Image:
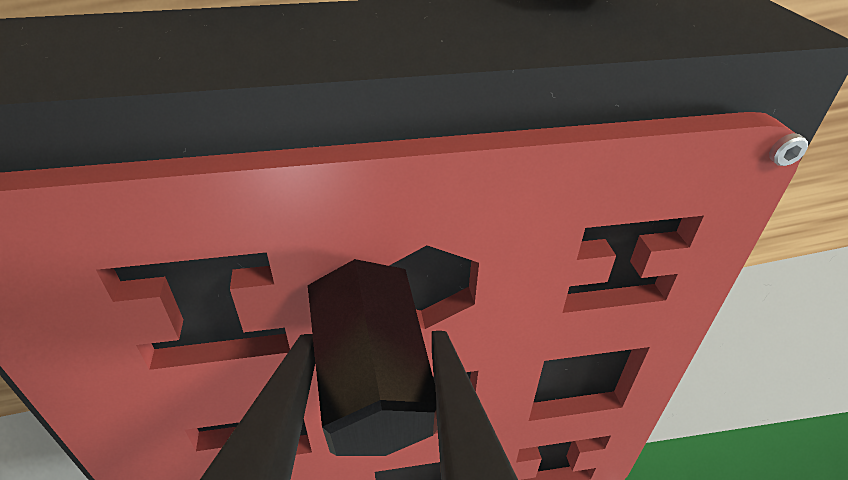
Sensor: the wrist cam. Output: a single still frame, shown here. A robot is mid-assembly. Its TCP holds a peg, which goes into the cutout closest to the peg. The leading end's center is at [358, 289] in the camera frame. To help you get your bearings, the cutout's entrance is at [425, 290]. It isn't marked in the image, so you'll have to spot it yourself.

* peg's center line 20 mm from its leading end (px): [373, 374]
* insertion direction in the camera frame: [-0.15, -0.64, 0.75]
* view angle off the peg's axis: 54°
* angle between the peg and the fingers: 28°
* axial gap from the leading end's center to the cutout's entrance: 1.5 mm
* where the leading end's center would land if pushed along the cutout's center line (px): [357, 284]

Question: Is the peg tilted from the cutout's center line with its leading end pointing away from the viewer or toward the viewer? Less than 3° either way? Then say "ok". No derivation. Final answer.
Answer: toward

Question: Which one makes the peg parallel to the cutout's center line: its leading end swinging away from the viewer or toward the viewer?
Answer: away

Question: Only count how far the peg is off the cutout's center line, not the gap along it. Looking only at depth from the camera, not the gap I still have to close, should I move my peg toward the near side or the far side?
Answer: Toward the far side.

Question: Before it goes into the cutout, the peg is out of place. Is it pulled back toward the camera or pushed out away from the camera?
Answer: Pulled back

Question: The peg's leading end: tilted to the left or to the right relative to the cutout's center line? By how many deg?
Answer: left, 2°

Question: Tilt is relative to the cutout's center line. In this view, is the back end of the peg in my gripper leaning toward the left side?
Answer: No

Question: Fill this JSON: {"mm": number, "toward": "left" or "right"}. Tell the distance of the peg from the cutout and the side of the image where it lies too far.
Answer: {"mm": 14.4, "toward": "left"}

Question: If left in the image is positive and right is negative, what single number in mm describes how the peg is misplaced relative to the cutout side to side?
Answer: +14.4 mm
